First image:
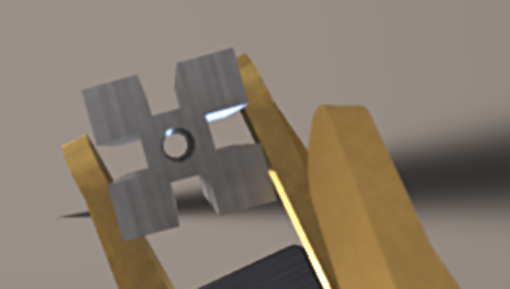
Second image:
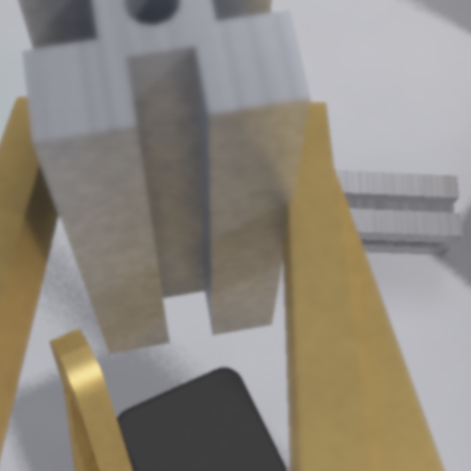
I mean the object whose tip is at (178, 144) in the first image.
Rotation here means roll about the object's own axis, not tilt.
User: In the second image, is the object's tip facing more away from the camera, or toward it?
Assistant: Away

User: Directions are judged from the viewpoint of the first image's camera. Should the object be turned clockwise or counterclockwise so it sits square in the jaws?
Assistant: Counterclockwise

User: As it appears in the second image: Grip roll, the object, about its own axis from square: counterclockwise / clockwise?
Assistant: Counterclockwise

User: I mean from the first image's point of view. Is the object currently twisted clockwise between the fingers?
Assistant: Yes

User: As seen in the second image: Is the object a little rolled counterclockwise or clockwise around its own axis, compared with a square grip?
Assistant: Counterclockwise
